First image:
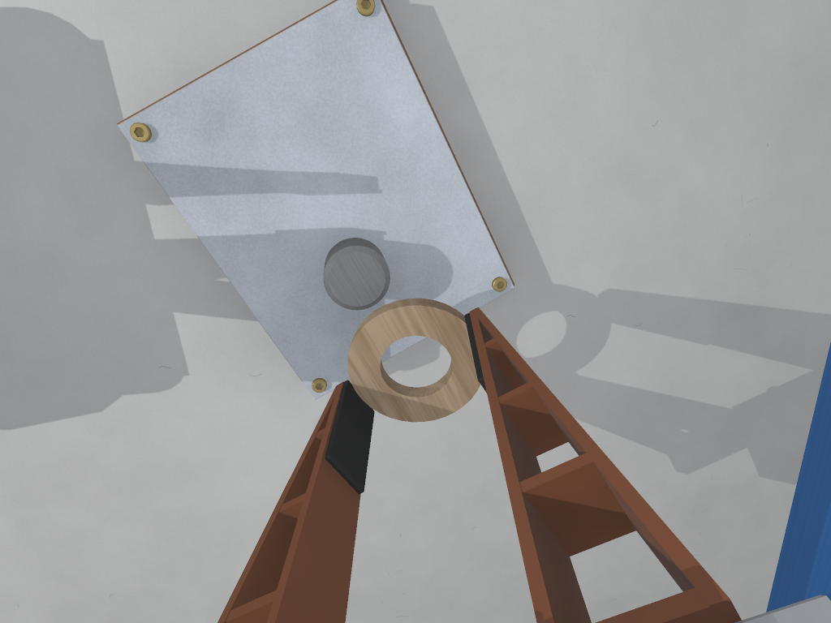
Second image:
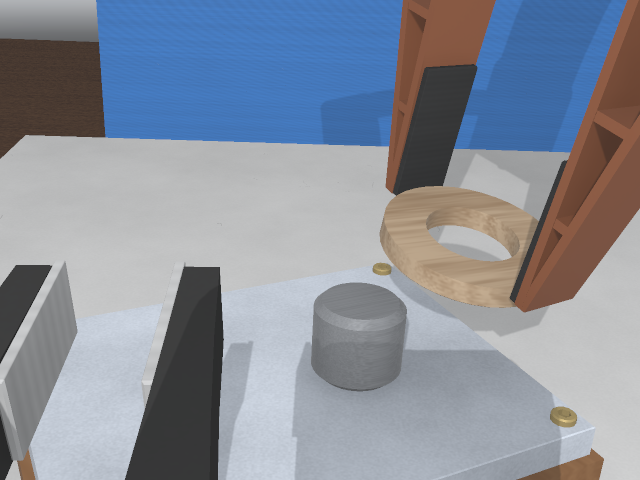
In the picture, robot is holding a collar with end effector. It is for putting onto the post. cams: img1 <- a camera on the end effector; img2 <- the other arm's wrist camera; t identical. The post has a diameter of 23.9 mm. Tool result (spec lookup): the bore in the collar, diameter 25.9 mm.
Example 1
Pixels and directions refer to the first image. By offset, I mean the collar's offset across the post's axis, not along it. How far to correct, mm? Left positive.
12.0 mm

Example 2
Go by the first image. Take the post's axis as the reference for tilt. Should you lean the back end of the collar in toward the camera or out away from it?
toward

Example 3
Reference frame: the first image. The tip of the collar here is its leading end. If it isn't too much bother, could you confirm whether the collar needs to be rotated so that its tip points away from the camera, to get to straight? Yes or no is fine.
Yes

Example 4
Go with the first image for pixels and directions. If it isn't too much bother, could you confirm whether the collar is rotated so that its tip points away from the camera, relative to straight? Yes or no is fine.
No

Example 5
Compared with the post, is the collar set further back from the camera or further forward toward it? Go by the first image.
Further back

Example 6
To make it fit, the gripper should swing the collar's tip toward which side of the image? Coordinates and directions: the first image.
Left
